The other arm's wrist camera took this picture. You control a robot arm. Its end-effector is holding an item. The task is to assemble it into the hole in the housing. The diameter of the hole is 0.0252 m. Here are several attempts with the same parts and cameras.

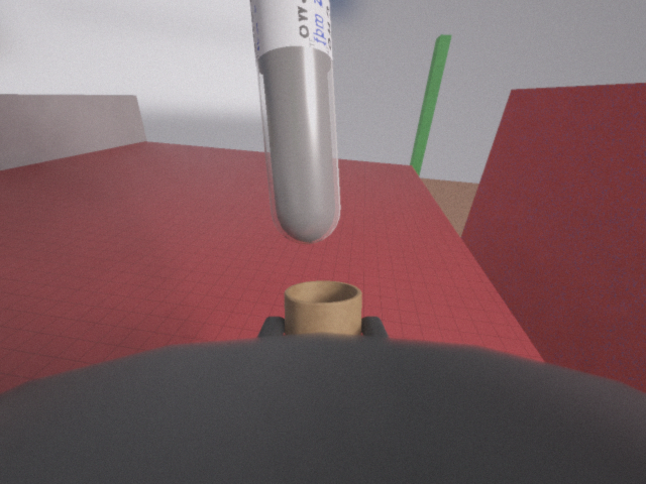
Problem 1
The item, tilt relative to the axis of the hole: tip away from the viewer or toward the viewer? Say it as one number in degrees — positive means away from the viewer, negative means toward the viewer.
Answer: 2.5
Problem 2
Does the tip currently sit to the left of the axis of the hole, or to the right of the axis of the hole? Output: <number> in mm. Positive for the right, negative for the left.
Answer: -5

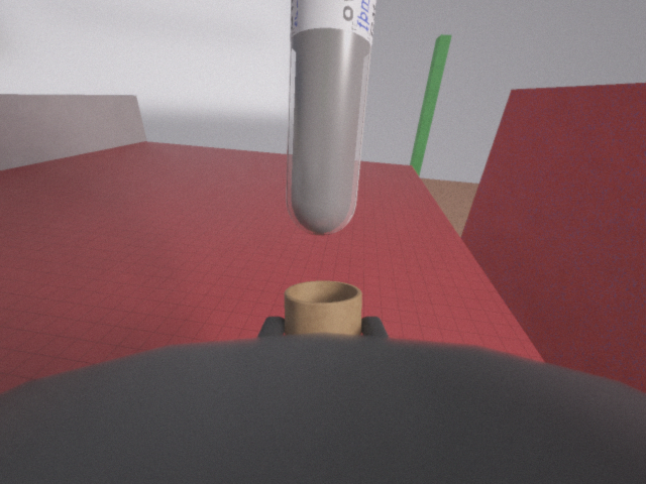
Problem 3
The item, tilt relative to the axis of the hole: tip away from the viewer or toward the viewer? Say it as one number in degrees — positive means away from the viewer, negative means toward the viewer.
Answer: 8.2
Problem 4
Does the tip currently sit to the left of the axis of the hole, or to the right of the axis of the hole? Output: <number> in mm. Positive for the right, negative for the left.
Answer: -1

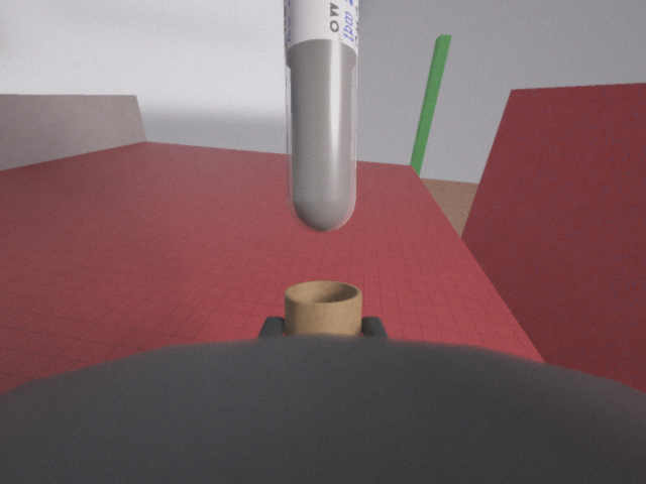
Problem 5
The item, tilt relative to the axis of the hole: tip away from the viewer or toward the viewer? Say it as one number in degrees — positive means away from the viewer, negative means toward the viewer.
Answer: 0.0
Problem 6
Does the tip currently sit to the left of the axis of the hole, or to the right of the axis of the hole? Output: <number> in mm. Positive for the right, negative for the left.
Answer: -1

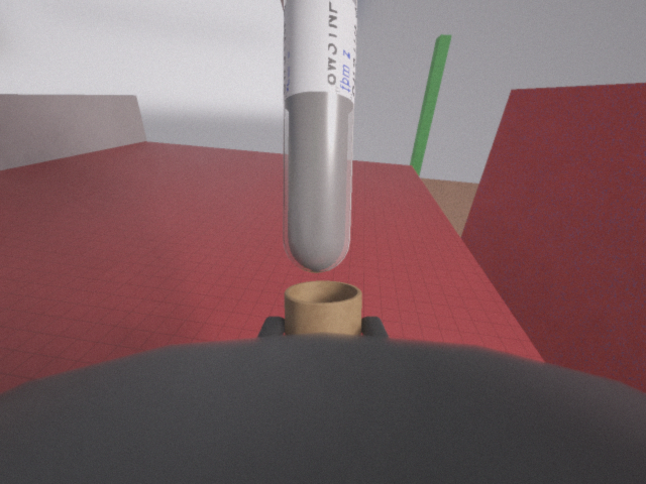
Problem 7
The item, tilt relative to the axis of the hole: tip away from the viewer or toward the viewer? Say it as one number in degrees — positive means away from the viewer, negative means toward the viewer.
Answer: -1.3
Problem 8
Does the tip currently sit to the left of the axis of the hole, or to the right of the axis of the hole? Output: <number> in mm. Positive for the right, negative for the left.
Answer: -3

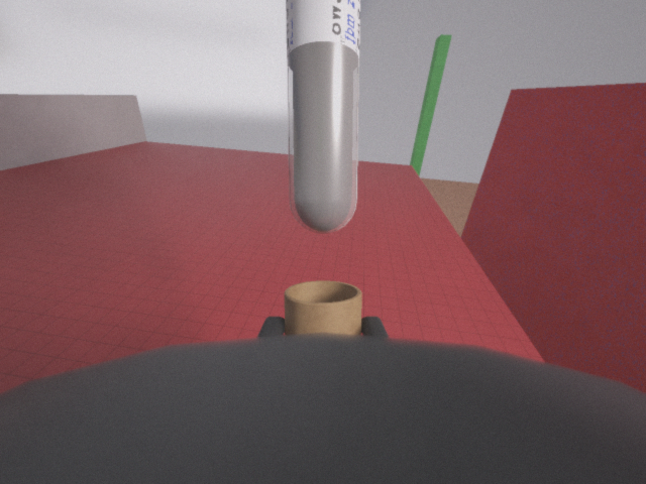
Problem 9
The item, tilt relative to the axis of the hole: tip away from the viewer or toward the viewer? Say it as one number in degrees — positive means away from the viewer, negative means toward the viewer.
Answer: 0.0
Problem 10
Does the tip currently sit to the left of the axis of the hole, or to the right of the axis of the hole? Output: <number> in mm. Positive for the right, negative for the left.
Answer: 0

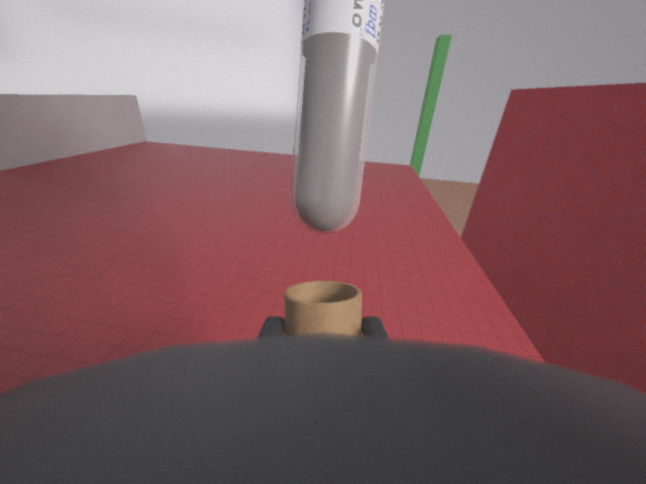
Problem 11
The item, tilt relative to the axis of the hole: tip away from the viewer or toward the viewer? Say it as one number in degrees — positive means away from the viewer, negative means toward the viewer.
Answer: 3.6
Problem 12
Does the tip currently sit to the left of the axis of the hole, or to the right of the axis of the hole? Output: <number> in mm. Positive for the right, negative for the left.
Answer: -1

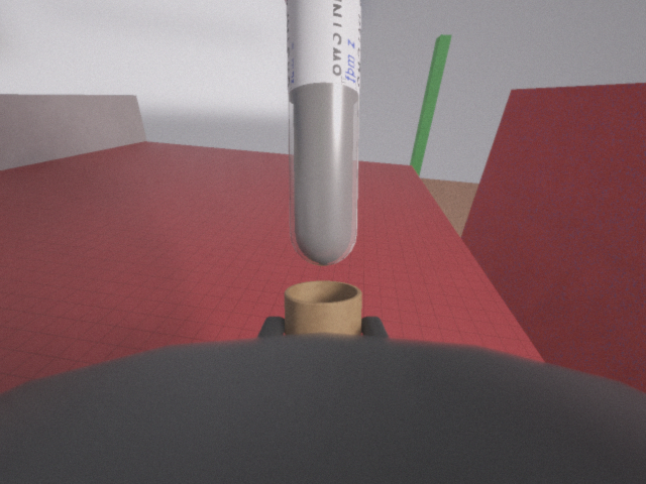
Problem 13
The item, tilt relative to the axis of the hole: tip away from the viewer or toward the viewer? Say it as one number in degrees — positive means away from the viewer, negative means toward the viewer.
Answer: -0.1
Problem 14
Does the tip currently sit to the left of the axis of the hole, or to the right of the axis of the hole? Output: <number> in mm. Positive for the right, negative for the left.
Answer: 0

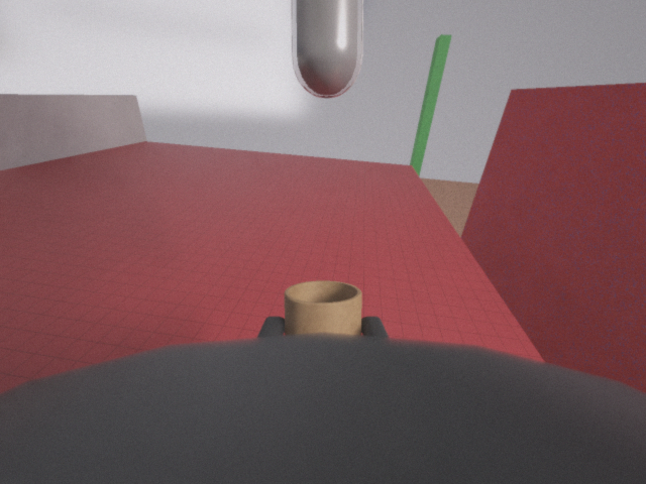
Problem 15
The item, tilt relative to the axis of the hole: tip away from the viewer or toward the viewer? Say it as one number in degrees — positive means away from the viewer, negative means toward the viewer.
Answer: 0.0
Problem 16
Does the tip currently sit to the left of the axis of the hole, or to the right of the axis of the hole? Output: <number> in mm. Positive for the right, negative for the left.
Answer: 1
